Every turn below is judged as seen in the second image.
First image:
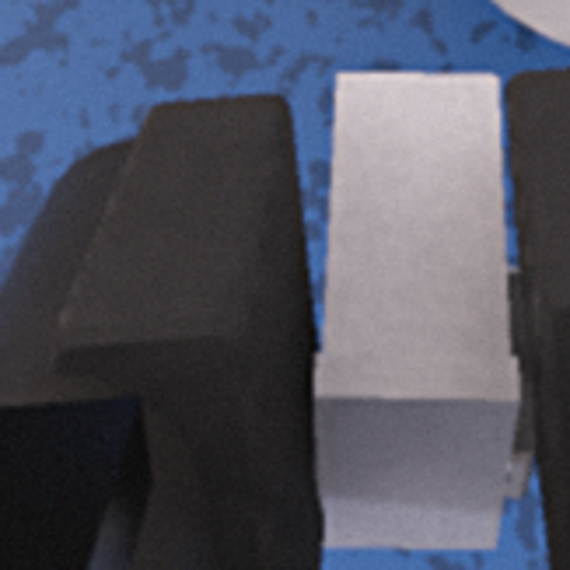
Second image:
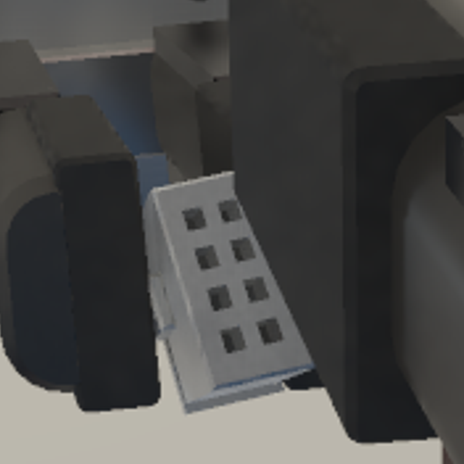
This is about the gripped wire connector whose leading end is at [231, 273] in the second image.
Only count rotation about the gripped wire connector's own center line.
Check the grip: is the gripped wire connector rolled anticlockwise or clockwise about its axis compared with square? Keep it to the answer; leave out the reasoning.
Anticlockwise
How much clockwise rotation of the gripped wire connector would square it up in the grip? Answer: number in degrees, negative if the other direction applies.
6
